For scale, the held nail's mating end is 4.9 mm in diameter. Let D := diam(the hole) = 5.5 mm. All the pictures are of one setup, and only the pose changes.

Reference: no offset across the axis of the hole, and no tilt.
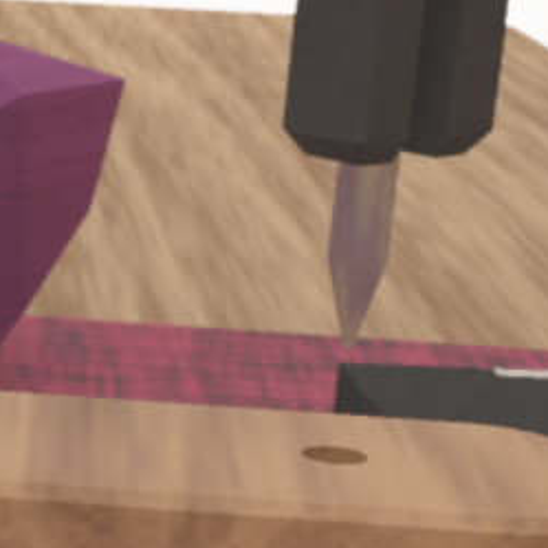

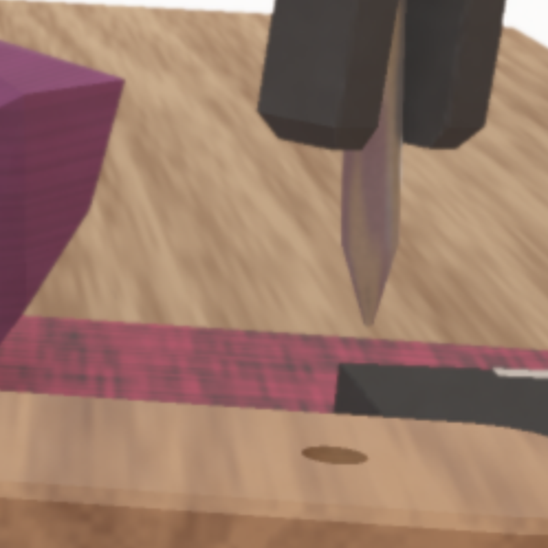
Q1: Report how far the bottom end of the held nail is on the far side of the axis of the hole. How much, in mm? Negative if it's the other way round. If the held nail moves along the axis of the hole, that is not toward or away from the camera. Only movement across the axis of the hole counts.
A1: 10.5

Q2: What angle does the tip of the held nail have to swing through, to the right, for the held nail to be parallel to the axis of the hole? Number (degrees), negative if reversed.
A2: -5
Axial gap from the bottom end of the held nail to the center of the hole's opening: 8.8 mm

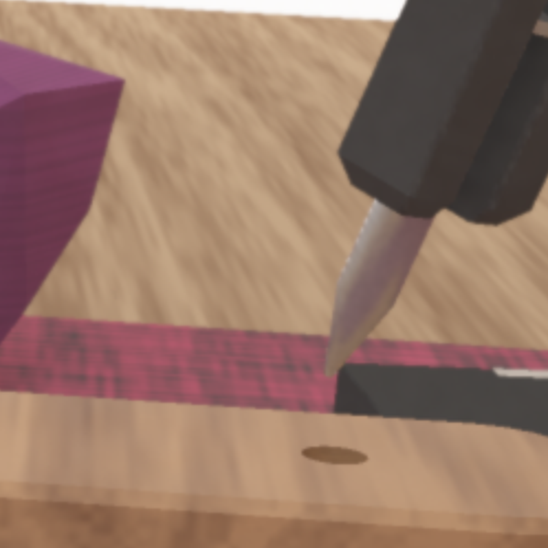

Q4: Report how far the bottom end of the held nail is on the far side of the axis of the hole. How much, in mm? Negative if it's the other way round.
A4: -1.5

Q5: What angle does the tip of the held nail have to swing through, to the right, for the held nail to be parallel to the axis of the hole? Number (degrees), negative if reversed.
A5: 18
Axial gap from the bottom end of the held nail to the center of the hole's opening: 7.0 mm

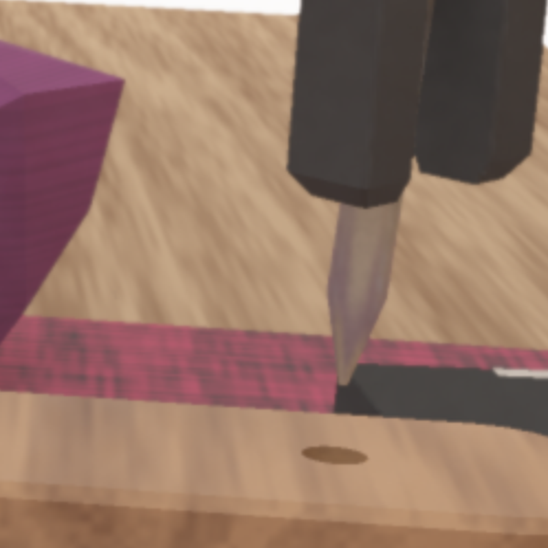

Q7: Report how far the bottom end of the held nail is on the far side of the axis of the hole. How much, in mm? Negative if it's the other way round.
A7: -1.5

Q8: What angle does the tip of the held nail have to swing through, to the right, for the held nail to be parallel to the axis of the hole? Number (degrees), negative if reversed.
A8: 2
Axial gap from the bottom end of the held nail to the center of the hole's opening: 6.4 mm

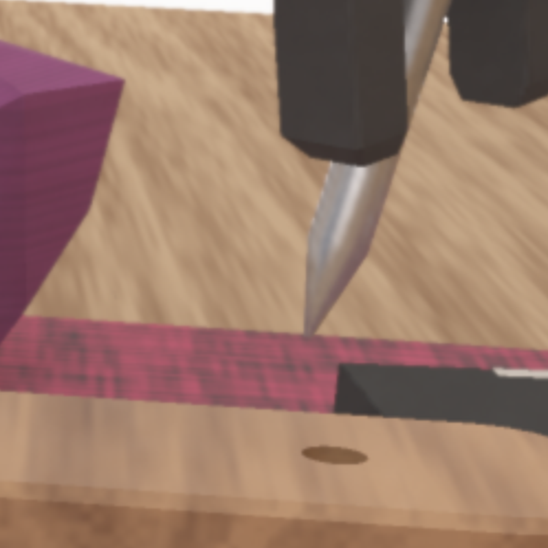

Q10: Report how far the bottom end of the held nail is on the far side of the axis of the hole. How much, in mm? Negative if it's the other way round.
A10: -9.1

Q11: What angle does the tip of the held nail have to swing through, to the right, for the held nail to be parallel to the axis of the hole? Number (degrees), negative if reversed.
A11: 12
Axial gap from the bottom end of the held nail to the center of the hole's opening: 11.7 mm

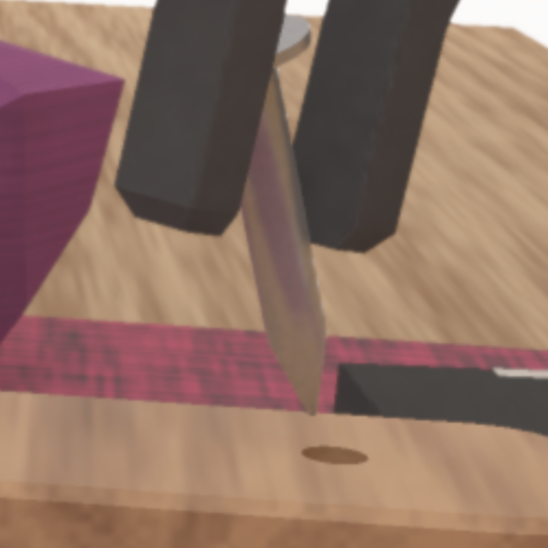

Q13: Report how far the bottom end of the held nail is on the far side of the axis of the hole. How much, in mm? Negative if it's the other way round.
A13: 0.0

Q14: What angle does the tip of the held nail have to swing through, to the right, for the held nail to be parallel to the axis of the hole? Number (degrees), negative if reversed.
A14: -15
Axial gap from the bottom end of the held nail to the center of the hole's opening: 3.3 mm

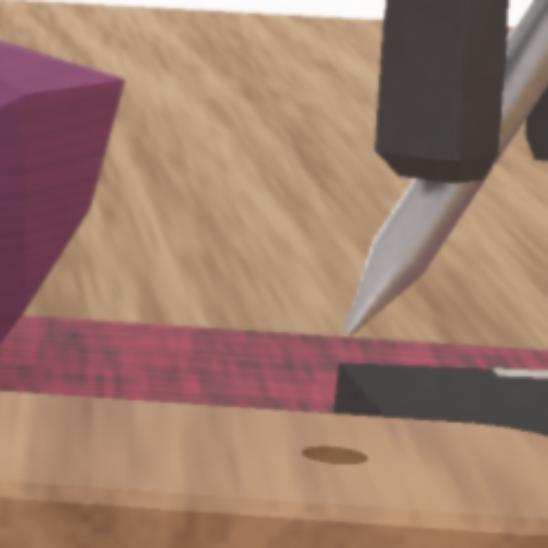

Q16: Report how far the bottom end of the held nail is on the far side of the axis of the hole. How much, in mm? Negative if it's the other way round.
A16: 0.1

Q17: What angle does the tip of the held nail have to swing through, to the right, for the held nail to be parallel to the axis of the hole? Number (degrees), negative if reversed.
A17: 27
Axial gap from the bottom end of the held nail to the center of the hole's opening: 10.2 mm

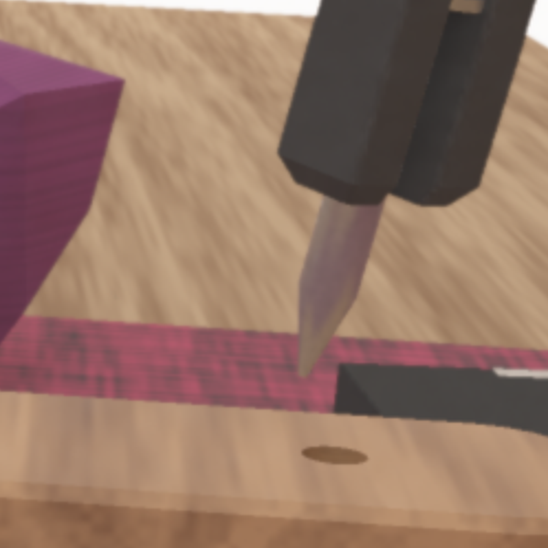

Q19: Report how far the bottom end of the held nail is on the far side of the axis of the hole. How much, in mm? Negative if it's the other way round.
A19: 0.1

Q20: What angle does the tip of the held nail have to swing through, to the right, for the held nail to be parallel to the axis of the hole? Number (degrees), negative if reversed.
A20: 10
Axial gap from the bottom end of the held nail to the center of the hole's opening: 6.4 mm
